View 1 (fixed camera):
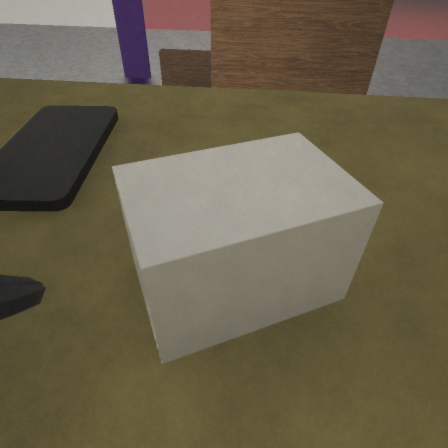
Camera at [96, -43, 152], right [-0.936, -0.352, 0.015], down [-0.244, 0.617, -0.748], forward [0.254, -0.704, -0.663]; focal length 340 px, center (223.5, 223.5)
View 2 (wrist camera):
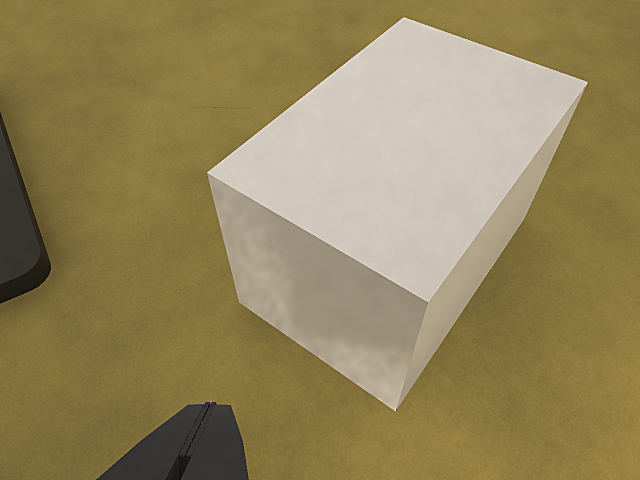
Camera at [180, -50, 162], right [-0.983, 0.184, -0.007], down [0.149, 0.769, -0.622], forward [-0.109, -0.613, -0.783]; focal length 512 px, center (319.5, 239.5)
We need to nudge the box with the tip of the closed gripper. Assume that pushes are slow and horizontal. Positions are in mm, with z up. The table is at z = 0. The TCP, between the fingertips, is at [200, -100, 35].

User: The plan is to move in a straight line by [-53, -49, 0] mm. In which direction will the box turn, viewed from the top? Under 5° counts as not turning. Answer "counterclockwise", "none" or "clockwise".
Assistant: none

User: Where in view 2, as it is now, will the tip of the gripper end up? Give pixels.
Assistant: [368, 235]

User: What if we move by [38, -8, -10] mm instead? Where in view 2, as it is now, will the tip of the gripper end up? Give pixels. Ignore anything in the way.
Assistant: [74, 424]

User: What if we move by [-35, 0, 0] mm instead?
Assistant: [348, 389]

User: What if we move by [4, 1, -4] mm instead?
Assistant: [197, 428]

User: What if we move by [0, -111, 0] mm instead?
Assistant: [195, 132]

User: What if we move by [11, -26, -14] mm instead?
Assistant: [176, 353]

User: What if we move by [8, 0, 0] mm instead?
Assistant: [178, 421]
